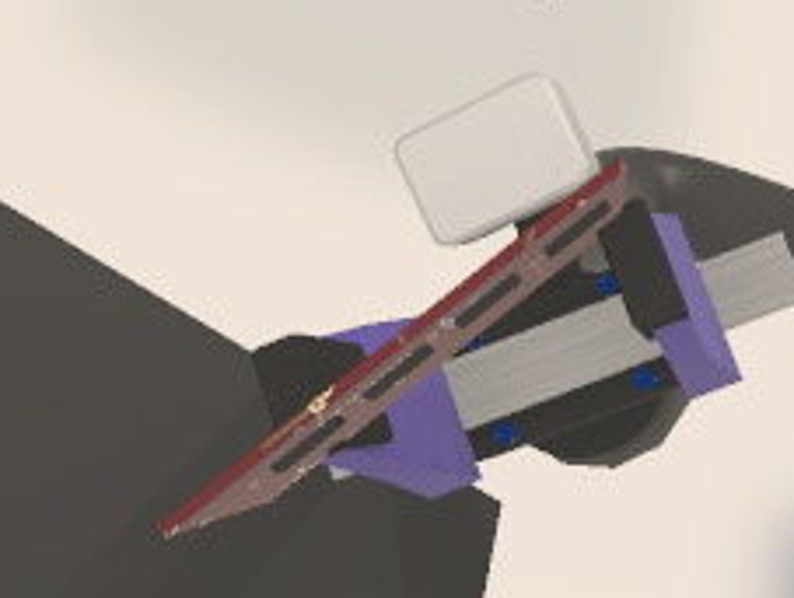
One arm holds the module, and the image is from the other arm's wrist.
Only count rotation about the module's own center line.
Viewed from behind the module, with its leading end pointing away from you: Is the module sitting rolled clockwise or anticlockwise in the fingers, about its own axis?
clockwise
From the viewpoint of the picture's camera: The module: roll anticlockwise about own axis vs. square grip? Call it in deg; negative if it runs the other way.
18
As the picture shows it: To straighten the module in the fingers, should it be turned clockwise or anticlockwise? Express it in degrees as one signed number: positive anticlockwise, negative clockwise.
-18
